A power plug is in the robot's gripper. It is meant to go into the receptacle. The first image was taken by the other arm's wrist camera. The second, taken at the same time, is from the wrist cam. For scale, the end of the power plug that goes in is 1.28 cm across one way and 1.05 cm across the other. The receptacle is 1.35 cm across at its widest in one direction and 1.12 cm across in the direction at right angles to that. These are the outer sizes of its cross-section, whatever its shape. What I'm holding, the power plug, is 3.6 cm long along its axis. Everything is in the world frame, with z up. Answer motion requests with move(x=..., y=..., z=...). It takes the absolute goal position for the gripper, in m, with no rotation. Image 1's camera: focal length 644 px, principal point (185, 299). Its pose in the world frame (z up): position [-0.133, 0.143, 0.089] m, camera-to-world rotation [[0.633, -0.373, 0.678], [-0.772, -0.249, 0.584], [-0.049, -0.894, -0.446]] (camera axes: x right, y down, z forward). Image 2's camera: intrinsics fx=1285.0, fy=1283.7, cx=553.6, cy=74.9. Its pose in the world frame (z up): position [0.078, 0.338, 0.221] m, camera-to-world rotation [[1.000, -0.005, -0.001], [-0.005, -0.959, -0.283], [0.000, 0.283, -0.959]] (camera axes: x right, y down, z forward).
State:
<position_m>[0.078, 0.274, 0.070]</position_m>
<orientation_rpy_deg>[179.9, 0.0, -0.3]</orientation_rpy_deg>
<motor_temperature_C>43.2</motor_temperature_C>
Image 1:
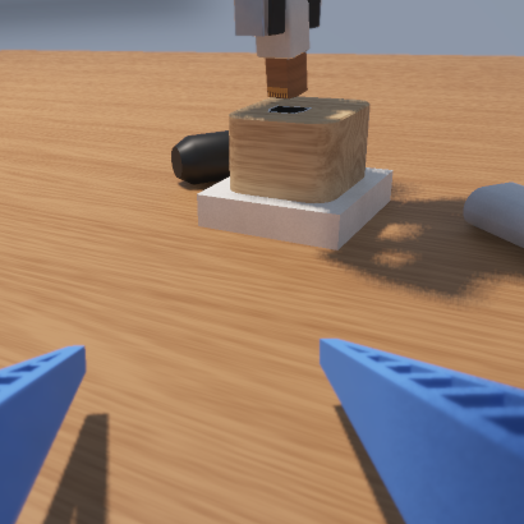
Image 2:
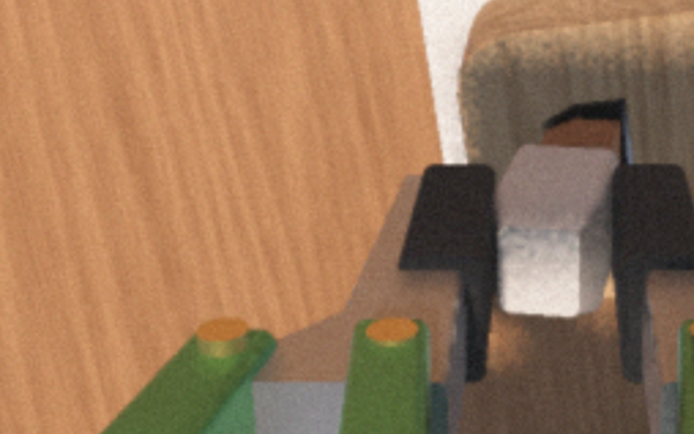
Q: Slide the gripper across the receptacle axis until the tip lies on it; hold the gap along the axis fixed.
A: move(x=0.079, y=0.273, z=0.070)
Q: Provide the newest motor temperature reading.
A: 43.2 C
